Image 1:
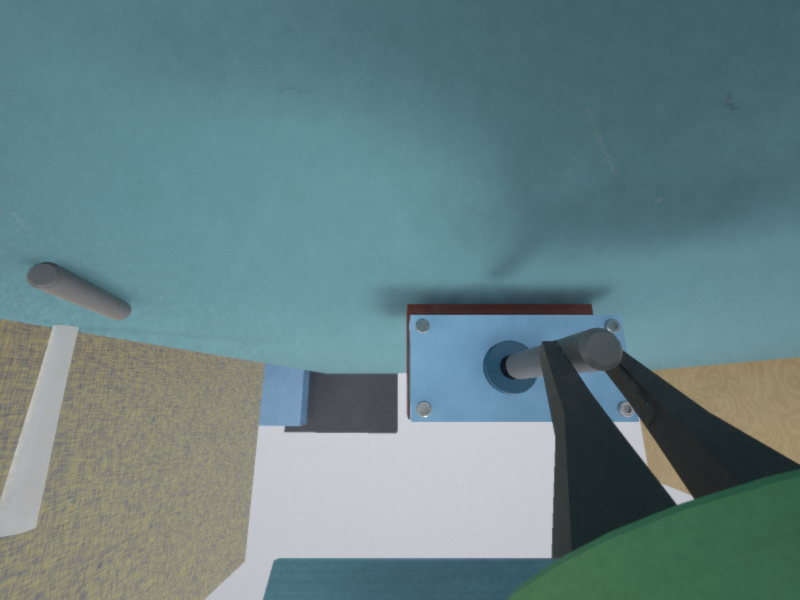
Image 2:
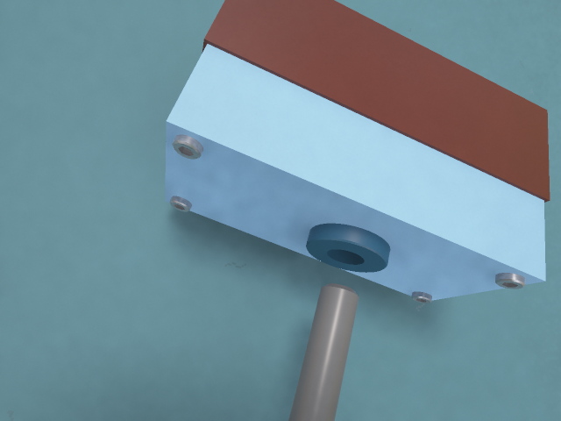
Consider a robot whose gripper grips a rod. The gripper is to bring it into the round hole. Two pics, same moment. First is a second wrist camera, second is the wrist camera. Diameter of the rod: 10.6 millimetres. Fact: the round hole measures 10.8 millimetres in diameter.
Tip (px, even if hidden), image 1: (517, 366)
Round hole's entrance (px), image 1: (512, 366)
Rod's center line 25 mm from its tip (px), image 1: (542, 361)
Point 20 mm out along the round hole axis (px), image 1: (528, 363)
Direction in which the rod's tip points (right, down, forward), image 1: [0.00, 0.26, 0.97]
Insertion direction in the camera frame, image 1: [0.00, 0.26, 0.97]
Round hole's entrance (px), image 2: (345, 257)
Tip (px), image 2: (340, 288)
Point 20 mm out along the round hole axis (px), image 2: (329, 326)
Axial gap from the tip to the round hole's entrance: 9.3 mm
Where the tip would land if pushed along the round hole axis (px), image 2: (347, 257)
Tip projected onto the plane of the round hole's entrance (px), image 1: (510, 367)
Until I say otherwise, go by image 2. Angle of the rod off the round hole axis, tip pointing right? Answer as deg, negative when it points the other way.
0
